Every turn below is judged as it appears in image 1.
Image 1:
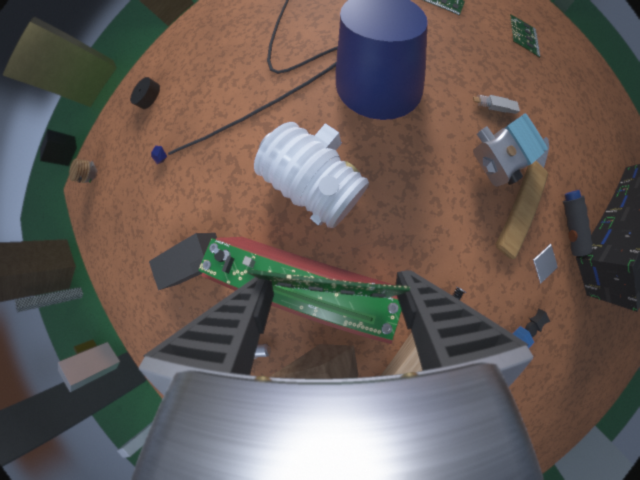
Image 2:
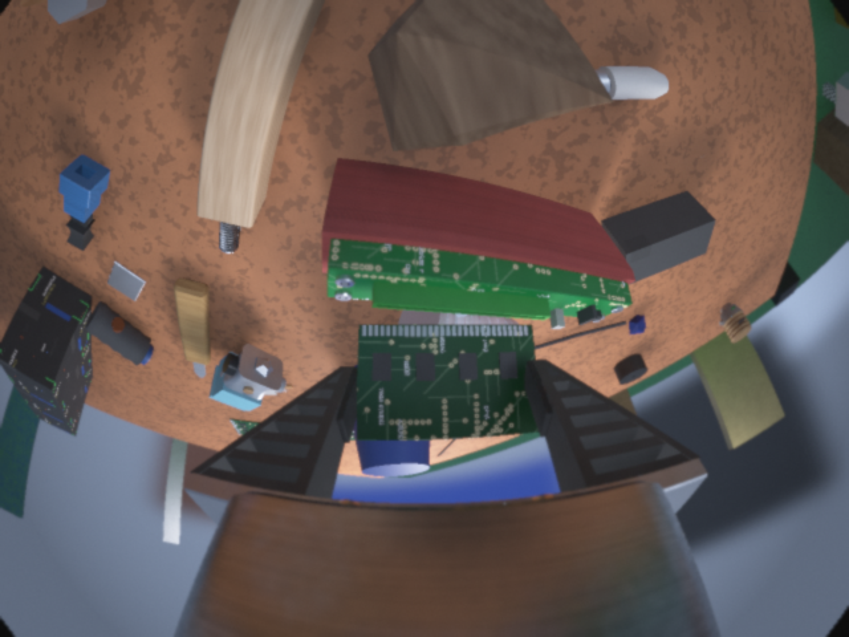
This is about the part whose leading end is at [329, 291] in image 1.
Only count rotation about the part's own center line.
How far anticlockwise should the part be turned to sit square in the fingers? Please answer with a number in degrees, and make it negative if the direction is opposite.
8
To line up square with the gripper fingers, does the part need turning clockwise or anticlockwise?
anticlockwise
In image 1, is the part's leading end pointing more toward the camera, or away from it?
away
